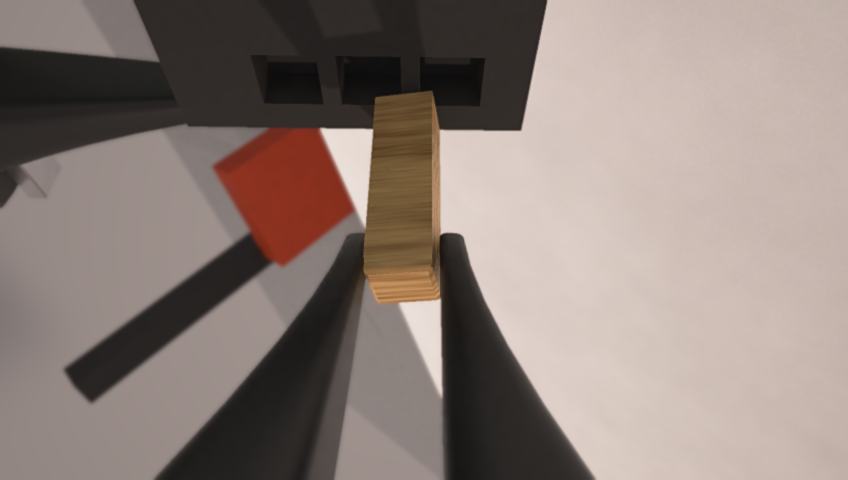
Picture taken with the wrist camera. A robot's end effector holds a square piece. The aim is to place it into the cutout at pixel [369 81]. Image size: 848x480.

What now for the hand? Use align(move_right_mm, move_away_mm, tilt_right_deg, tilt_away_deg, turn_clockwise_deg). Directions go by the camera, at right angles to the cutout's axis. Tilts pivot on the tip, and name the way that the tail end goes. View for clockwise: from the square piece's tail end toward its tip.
align(-8.7, -7.4, 0, 0, 9)
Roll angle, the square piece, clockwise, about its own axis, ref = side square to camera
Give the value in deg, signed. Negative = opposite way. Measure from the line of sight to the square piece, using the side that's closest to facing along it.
-11
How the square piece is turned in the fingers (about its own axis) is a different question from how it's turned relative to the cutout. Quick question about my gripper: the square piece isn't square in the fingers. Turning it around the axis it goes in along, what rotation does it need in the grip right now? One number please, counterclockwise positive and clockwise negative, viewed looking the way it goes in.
-8°
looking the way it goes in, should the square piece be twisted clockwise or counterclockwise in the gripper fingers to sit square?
clockwise
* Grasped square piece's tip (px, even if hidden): [408, 112]
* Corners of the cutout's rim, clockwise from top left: [335, 56], [400, 56], [401, 105], [341, 104]
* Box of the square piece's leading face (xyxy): [379, 91, 436, 131]
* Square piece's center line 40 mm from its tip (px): [403, 267]
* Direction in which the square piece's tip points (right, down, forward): [0.01, -0.83, 0.56]
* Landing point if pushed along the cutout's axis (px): [408, 110]
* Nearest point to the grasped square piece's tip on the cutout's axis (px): [369, 83]
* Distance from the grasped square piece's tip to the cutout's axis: 11.4 mm
